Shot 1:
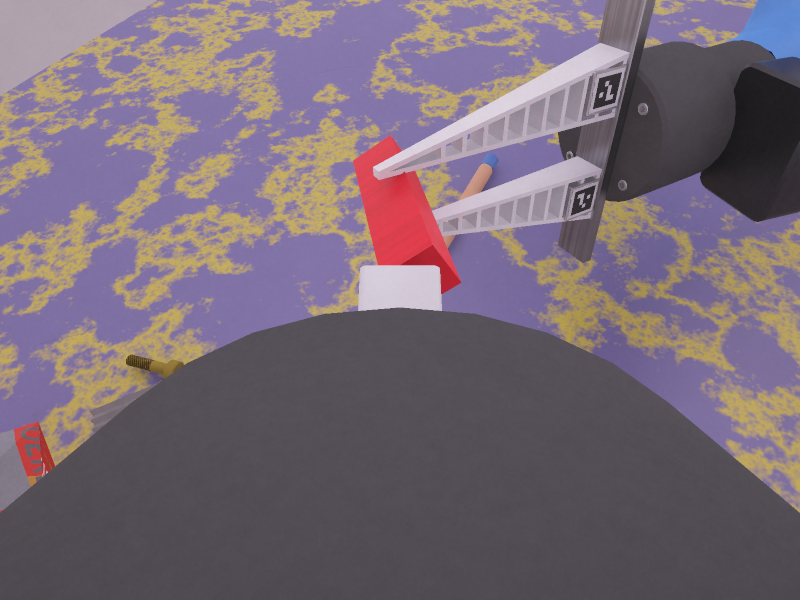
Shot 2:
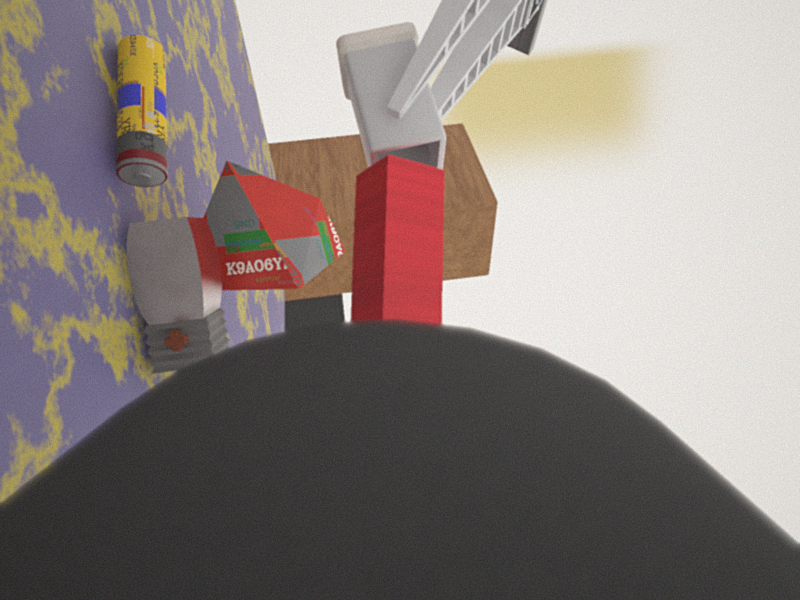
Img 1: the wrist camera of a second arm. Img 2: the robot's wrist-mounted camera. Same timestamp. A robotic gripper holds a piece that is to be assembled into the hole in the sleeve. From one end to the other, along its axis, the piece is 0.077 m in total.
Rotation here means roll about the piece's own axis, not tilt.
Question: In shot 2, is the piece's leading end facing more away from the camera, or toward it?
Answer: Away
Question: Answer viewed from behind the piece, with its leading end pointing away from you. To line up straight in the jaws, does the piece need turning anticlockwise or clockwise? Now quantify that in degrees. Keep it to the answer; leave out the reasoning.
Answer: Anticlockwise, 31.1°
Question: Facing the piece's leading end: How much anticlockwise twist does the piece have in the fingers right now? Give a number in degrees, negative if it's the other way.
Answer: 31.1
